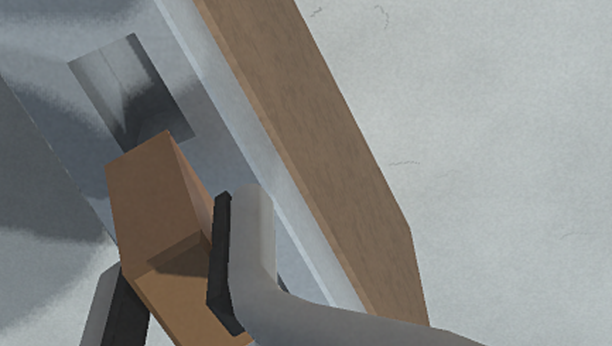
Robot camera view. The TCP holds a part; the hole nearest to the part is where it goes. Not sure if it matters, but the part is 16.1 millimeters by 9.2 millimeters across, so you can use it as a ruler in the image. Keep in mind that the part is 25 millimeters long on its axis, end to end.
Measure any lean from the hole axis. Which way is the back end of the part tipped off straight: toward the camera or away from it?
The back end is tipped toward the camera.
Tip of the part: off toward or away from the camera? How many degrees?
Away, 8°
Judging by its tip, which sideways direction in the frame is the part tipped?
Left
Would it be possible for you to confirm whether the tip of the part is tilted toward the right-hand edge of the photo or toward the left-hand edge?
It is tilted toward the left-hand edge.
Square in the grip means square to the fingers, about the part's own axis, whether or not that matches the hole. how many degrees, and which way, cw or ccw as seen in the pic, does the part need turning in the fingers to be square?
8° ccw
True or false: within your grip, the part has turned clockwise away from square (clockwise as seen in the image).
True
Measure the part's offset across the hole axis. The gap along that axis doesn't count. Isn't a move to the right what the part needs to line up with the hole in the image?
No
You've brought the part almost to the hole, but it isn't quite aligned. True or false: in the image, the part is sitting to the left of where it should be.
False
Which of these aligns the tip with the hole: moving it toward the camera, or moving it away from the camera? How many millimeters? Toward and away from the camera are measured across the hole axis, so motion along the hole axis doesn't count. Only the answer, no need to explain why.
toward, 7.1 mm
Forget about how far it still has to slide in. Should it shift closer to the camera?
Yes
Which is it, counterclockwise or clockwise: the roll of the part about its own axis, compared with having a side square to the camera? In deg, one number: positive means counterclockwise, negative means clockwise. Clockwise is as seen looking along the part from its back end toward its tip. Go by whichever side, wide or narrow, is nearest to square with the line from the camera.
15
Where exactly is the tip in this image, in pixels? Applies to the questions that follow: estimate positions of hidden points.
[165, 190]
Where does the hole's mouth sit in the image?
[132, 100]
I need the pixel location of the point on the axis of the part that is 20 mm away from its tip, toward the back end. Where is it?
[192, 281]
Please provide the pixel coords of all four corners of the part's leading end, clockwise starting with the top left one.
[111, 164], [163, 134], [216, 214], [166, 243]
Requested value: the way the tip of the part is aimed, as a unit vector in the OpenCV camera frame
[-0.21, -0.35, 0.91]
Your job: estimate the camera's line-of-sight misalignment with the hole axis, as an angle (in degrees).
30°
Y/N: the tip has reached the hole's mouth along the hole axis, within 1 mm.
no
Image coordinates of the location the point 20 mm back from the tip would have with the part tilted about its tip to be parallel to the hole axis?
[141, 294]
